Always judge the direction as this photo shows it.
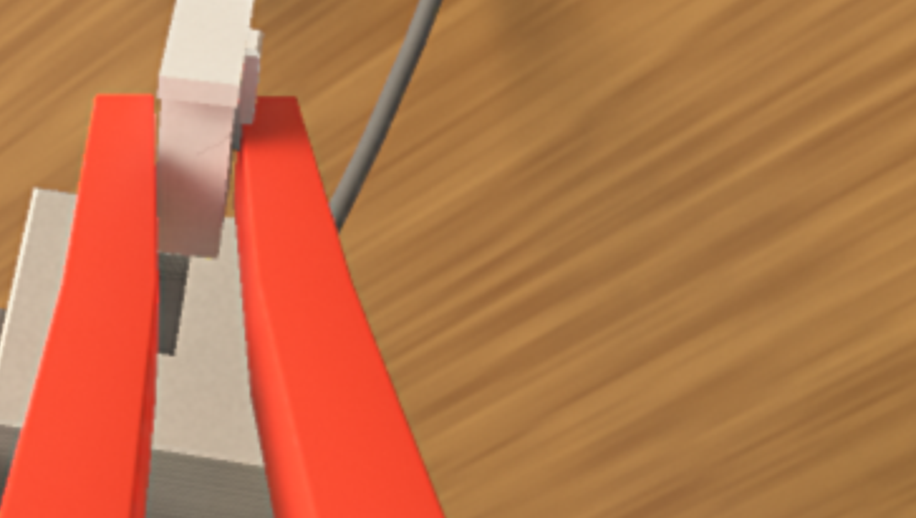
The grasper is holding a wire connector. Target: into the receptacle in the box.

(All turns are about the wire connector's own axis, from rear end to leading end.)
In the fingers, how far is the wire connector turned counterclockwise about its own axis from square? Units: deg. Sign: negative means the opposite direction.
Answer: -8
